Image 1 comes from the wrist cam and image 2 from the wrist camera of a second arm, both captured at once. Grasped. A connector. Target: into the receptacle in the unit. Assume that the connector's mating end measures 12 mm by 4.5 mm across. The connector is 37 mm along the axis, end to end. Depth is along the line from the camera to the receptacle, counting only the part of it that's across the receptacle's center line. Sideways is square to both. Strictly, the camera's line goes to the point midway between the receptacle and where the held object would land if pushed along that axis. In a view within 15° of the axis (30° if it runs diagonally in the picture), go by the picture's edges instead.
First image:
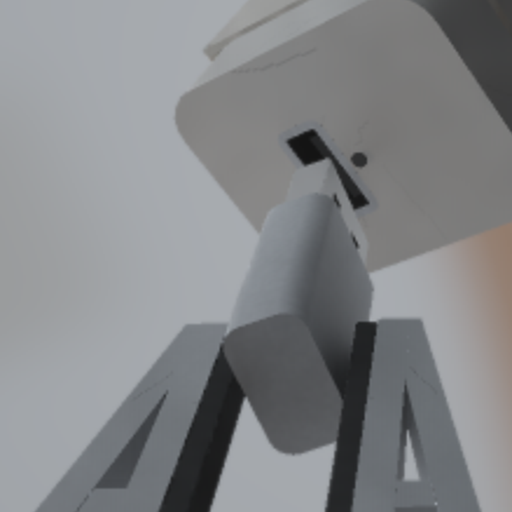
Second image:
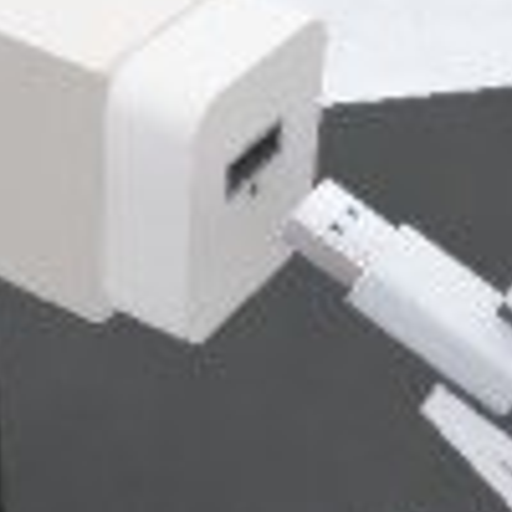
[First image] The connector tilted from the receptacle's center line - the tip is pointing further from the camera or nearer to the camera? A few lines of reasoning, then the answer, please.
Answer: If it were straight, the connector would be seen about 44° from end-on
It's seen about 25° from end-on
Its back end leans 44 - 25 = 19° nearer to the camera, so its tip points further from the camera
So: further
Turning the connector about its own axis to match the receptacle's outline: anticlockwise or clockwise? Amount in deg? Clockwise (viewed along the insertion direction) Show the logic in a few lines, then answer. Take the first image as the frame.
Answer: Across its tip, its midline runs from (314, 213) to (350, 201)
Matched to the receptacle, that would run from (316, 216) to (348, 198)
So it's rolled about 11° clockwise
So: anticlockwise, 11°
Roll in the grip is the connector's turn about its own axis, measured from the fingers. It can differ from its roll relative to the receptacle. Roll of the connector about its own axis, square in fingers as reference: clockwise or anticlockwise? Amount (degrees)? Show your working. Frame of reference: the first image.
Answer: Across its tip, its midline runs from (314, 213) to (350, 201)
Square in the fingers, that would run from (313, 208) to (351, 207)
So it's rolled about 19° anticlockwise
So: anticlockwise, 19°
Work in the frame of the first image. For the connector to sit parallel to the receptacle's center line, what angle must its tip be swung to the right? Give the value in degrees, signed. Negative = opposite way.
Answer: 7
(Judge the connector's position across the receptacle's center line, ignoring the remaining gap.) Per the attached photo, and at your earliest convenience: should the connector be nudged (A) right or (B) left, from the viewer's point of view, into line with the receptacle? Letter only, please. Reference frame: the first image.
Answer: B
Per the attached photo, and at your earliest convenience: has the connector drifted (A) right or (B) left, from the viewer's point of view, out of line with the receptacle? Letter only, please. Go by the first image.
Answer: A
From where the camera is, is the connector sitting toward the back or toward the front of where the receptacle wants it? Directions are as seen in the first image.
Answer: front
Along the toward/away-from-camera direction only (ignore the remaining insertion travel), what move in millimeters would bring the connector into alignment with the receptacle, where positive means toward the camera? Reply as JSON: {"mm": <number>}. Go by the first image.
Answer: {"mm": -3.0}
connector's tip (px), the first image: (332, 207)
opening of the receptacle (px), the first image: (328, 172)
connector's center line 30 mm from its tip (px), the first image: (298, 342)
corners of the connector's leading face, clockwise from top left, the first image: (294, 169), (330, 156), (369, 244), (334, 256)
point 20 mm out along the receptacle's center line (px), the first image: (262, 276)
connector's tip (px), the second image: (301, 206)
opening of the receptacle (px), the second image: (255, 157)
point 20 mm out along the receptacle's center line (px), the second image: (386, 212)
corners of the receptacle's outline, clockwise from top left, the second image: (230, 164), (280, 121), (278, 150), (228, 194)
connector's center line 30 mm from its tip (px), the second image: (485, 343)
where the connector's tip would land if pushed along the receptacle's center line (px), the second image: (249, 184)
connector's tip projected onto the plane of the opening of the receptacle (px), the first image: (356, 167)
